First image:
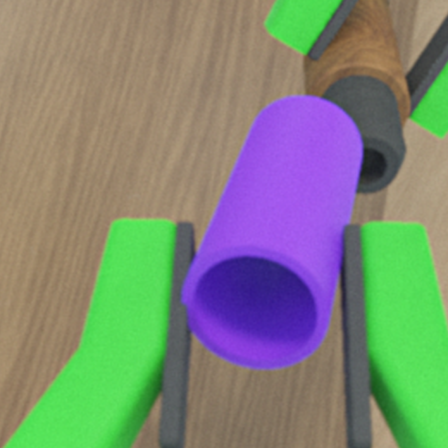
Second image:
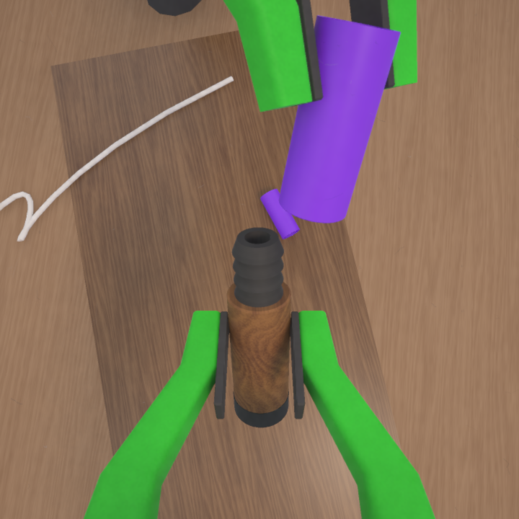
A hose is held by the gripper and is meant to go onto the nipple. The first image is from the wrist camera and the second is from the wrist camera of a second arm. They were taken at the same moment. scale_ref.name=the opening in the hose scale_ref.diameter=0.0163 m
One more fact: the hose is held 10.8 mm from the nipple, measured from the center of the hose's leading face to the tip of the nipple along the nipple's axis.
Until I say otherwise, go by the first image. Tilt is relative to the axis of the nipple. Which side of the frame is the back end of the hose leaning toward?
Left
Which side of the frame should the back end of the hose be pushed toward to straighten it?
Right
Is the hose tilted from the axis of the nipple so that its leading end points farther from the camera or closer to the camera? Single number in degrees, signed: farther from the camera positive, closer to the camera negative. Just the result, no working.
6
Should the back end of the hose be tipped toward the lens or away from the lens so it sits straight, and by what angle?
Away from the lens, 6°
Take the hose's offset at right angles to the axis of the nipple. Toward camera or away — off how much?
11.9 mm toward the camera.
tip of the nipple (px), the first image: (365, 166)
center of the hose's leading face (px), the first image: (305, 147)
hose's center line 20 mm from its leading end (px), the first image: (286, 207)
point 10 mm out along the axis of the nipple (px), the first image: (369, 197)
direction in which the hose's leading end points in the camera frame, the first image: [0.17, -0.43, 0.89]
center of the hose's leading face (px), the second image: (312, 207)
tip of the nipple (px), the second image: (257, 237)
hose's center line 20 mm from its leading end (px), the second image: (330, 136)
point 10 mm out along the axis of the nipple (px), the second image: (256, 206)
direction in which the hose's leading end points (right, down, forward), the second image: [-0.17, 0.84, 0.51]
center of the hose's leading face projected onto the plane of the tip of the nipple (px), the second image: (310, 240)
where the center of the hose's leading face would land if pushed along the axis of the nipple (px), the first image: (303, 114)
